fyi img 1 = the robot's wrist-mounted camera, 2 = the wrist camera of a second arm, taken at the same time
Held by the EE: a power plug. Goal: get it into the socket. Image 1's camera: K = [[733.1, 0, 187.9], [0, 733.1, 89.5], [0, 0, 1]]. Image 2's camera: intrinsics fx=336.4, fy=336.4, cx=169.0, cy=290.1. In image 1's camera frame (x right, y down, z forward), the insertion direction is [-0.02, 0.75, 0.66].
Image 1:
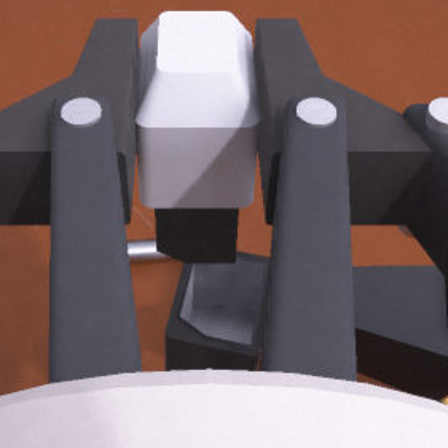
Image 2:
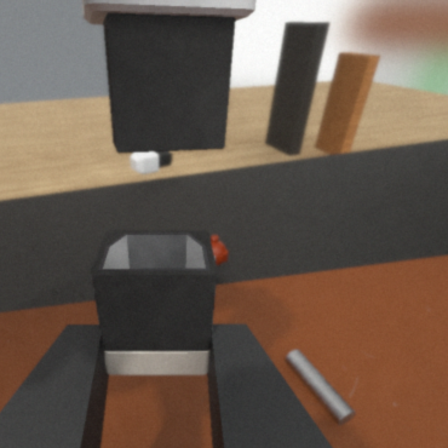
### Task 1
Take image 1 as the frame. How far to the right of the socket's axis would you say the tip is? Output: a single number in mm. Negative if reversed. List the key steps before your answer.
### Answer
Tip at (195, 223), socket at (222, 295)
Gap along the axis ≈ 16.8 mm
Pushed straight in, it lands at (192, 281)
Its miss has a component of 30.5 px left
Scale that way ≈ 5.45 px/mm
Offset = 30.5 / 5.45 = 5.6 mm
So: -5.6
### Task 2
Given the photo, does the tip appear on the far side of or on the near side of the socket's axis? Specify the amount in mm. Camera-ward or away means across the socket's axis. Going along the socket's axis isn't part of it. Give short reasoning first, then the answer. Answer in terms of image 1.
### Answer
Image 1: tip at (195, 223), socket at (222, 295)
Image 2: tip at (164, 144), socket at (155, 250)
Let g be the gap along the axis, d the offset away from image 1's camera, and s the offset to the right in image 1
s ≈ -5.6 mm
In image 1 it looks 11.2 mm out along the axis: 0.55 g + 0.83 d + 0.03 s = 11.2
In image 2 it looks 17.6 mm out along the axis: 0.88 g + 0.04 d - 0.46 s = 17.6
Solving: g = 17.0 mm, d = 2.5 mm
So: Far side, 2.5 mm
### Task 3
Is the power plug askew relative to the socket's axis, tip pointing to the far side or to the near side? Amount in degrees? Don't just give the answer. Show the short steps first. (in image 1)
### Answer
If it were straight, the power plug would be seen about 38° from end-on
It's seen about 39° from end-on
Its rear end leans 39 - 38 = 1° to the far side, so its tip points to the near side
So: Near side, 1 degree
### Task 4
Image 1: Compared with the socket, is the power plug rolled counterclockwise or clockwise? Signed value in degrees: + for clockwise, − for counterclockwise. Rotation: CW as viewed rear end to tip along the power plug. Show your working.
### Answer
Across its tip, its midline runs from (157, 223) to (232, 223)
Matched to the socket, that would run from (158, 217) to (232, 230)
So it's rolled about 13° counterclockwise
So: -13
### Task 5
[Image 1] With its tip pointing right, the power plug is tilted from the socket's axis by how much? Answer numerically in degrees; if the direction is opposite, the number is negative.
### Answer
1
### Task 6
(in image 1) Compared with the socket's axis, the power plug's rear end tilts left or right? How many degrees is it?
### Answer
Left, 1 degree
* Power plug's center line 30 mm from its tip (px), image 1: (196, 89)
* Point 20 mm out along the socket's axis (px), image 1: (228, 226)
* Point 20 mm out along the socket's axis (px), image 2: (151, 129)
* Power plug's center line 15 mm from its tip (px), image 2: (163, 31)
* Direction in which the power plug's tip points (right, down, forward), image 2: [0.00, 0.84, 0.55]
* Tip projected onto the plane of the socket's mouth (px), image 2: (165, 236)
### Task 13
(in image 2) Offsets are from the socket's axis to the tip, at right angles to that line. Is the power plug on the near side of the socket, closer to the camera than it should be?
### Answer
No
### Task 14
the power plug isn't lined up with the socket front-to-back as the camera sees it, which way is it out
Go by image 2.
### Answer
back, away from the camera
